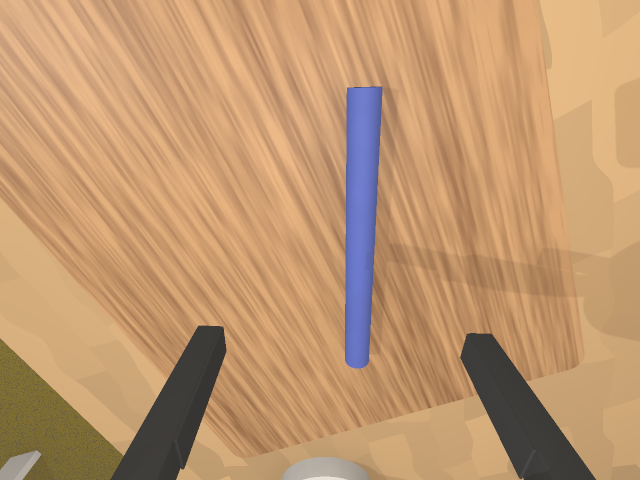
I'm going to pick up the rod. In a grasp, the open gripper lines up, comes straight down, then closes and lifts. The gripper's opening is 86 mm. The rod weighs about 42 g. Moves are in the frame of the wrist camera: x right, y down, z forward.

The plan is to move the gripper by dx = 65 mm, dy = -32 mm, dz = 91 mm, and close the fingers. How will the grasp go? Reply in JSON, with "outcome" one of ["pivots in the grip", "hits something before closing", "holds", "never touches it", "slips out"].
{"outcome": "hits something before closing"}

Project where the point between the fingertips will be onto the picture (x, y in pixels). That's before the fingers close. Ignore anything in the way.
(435, 247)
